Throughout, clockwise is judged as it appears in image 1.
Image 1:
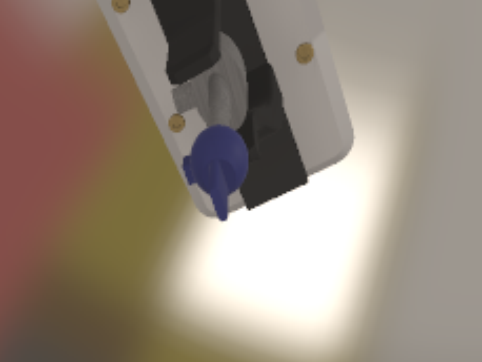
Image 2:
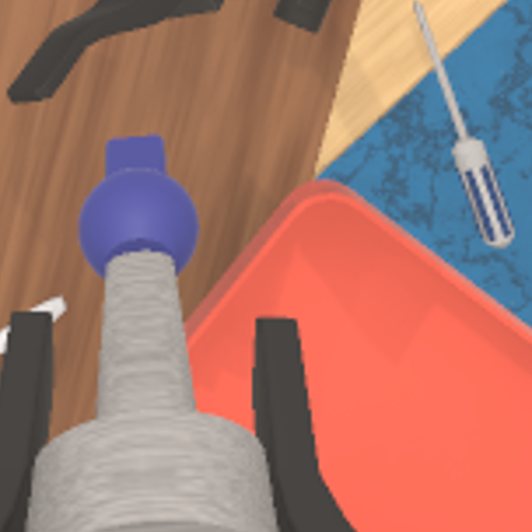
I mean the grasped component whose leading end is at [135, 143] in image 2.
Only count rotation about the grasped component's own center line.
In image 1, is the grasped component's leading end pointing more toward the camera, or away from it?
toward

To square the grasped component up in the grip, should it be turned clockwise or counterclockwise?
counterclockwise

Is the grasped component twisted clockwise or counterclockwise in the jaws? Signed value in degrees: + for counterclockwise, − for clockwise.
-6
